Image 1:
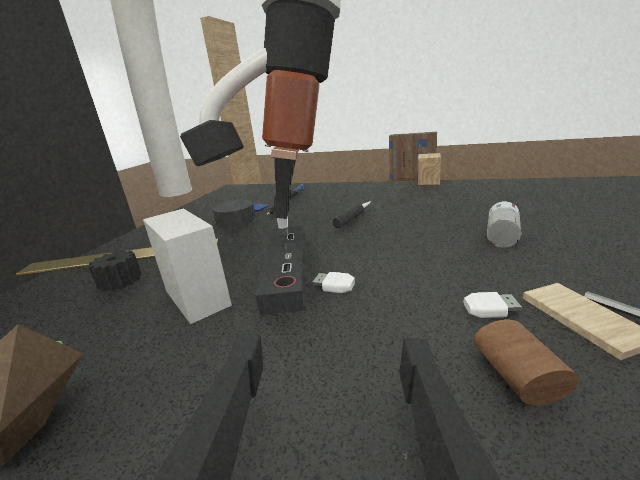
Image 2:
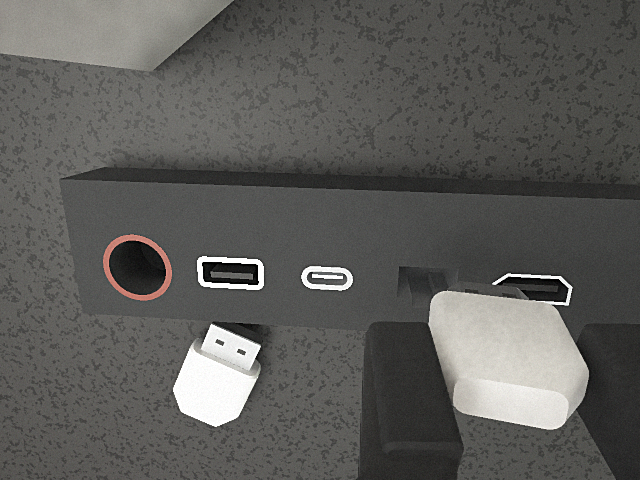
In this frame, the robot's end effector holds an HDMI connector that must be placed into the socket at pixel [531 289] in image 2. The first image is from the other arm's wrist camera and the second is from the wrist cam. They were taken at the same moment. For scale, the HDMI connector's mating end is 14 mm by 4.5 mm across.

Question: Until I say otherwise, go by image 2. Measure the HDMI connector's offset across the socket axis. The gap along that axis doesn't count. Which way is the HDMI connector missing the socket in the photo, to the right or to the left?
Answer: It's missing it to the left.
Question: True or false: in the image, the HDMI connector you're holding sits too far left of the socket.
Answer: True
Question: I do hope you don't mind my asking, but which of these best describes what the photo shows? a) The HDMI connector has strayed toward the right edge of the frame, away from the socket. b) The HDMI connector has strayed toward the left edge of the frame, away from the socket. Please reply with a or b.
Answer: b
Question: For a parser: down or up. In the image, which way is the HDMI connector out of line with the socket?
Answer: up
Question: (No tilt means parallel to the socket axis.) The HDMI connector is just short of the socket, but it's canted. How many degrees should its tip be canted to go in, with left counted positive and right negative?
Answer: +10°
